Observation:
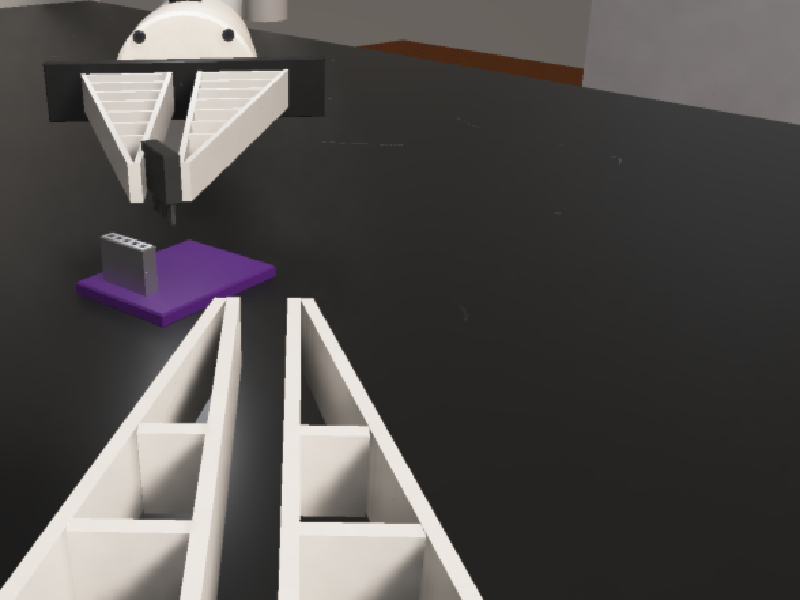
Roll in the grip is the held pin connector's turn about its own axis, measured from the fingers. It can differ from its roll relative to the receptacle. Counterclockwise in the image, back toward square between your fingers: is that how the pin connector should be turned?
No

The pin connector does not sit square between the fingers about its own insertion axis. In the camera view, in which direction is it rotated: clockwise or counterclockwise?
Counterclockwise

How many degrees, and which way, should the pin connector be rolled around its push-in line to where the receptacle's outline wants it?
24° counterclockwise.

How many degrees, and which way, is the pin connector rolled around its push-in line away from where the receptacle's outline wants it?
24° clockwise.

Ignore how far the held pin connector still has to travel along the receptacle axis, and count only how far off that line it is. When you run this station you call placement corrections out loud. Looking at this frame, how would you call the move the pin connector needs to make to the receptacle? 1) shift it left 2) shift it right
1

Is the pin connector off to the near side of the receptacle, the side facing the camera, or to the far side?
near

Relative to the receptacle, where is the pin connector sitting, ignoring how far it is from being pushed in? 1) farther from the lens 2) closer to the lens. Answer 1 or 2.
2

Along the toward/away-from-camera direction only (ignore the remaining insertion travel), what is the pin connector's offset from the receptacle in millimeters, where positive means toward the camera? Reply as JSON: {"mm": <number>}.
{"mm": 15.2}
